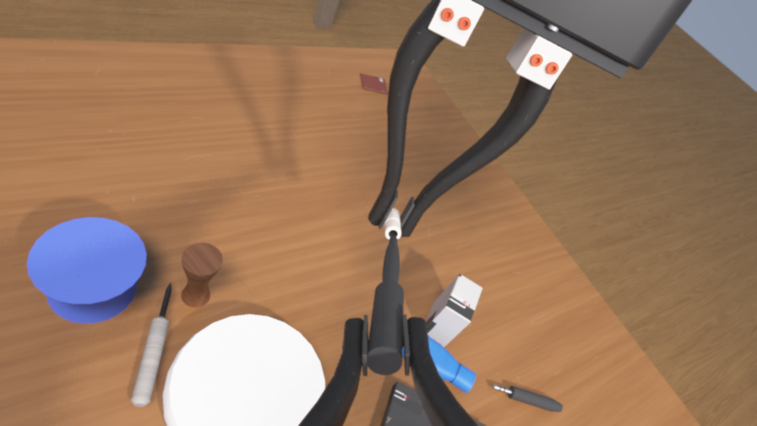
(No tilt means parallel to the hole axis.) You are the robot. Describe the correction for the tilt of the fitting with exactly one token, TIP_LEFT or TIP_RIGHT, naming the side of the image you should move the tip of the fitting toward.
TIP_LEFT
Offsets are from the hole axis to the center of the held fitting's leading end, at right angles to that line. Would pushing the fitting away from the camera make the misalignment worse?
No
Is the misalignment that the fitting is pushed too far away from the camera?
No
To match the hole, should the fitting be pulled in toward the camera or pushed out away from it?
Pushed out
